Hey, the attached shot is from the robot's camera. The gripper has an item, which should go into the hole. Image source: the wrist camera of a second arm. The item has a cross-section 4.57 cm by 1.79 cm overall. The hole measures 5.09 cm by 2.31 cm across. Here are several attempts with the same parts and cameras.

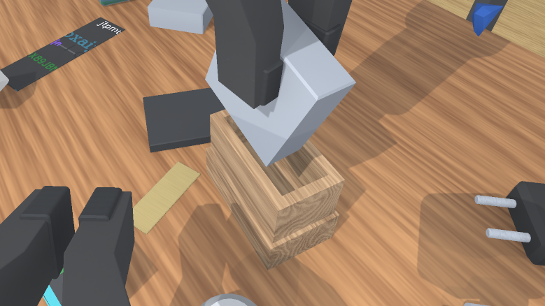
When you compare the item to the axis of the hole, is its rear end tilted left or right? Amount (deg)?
Right, 16°
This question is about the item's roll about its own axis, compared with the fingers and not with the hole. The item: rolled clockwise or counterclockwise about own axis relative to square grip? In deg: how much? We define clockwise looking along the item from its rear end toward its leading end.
Clockwise, 8°
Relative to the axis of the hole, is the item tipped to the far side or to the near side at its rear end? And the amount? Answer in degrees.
Near side, 10°
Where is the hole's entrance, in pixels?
[272, 144]
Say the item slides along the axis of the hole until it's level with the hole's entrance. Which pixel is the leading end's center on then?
[248, 145]

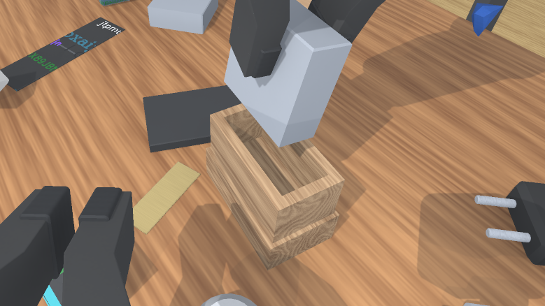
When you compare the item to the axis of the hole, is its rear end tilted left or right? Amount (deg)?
Right, 8°
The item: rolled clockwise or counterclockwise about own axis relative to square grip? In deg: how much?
Counterclockwise, 8°
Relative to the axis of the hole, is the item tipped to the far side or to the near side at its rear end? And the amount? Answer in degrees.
Far side, 5°
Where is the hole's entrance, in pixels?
[272, 144]
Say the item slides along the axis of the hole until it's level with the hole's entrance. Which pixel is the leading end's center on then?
[263, 130]

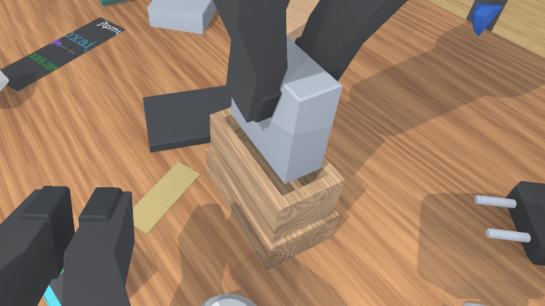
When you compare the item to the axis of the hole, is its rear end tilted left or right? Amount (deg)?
0°
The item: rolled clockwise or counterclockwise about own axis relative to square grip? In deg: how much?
0°
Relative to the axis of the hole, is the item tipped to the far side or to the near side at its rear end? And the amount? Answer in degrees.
0°
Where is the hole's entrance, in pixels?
[272, 144]
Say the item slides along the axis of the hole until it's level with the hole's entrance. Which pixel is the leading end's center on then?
[272, 144]
